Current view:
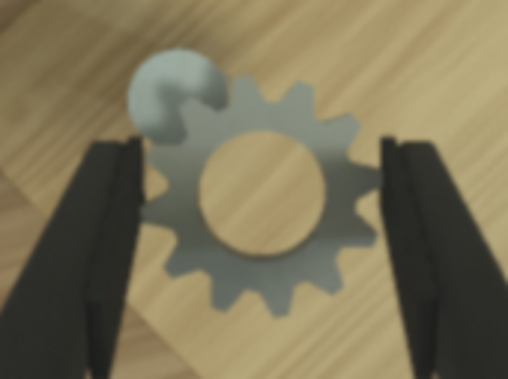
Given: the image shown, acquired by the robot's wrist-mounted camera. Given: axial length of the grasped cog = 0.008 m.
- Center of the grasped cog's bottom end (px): (262, 191)
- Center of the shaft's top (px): (178, 100)
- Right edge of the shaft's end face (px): (228, 100)
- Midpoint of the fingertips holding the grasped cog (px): (261, 169)
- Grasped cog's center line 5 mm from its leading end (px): (262, 194)
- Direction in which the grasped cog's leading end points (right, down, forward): [0.00, -0.01, 1.00]
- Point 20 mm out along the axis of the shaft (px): (166, 100)
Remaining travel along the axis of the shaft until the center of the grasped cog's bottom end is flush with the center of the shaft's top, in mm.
Hard to tell from nearly end-on: about 0 to 4 mm. A side view would help.
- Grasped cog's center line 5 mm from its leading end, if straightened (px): (262, 194)
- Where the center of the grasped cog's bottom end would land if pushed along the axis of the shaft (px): (262, 191)
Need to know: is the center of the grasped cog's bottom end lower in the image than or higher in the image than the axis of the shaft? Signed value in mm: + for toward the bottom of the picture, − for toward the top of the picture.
+11
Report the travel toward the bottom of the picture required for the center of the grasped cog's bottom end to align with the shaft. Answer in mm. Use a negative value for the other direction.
-11
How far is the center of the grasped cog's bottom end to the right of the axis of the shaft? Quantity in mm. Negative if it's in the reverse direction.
+10
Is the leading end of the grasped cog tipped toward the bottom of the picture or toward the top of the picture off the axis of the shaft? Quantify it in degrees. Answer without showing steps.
0°
